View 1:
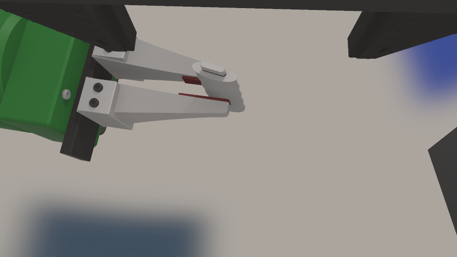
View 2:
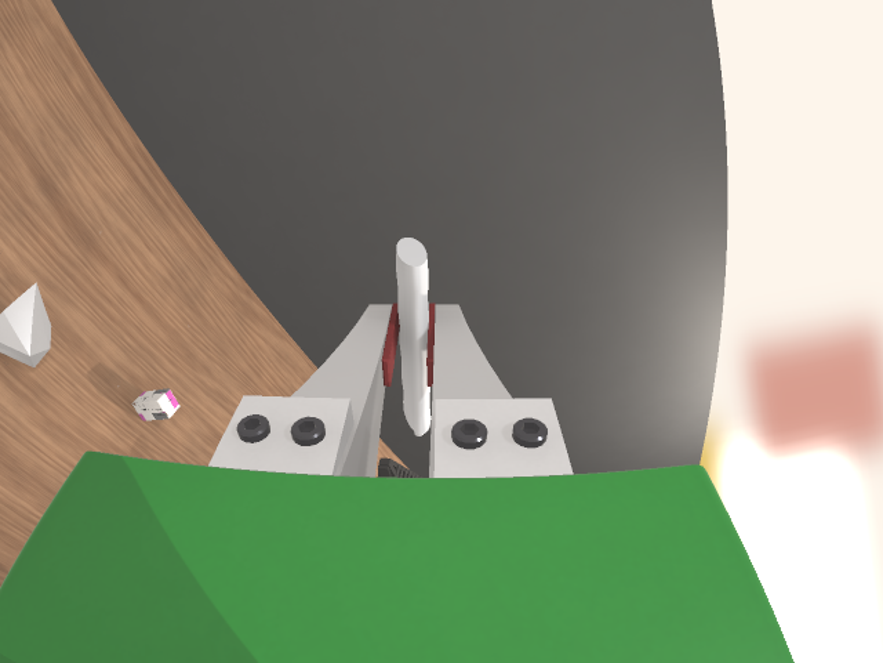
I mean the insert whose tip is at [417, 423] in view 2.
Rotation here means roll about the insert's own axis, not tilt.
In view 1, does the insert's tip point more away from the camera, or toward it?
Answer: toward
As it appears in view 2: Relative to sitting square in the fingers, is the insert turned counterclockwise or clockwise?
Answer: counterclockwise
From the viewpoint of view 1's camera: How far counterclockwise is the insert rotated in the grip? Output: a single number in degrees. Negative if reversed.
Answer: -10
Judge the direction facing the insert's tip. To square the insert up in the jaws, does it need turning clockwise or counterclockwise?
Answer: counterclockwise
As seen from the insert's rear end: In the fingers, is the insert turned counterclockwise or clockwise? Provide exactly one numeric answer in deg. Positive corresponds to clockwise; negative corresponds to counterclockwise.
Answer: -10
